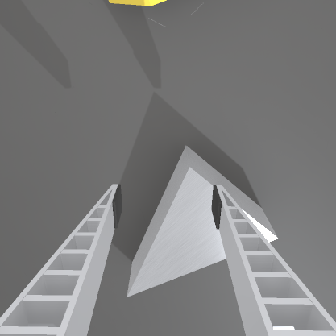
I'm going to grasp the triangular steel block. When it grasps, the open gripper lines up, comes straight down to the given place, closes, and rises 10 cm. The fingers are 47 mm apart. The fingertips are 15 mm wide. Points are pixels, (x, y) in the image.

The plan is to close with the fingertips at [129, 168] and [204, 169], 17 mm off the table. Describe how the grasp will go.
A finger hits the triangular steel block on the way in.
